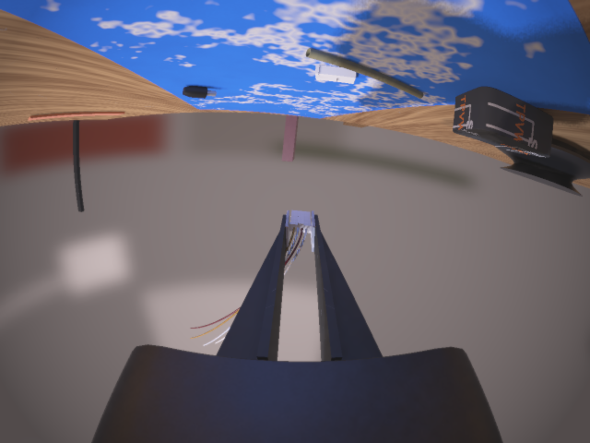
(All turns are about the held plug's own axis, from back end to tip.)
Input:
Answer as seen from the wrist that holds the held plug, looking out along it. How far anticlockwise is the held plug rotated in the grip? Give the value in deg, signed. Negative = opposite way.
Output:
-6
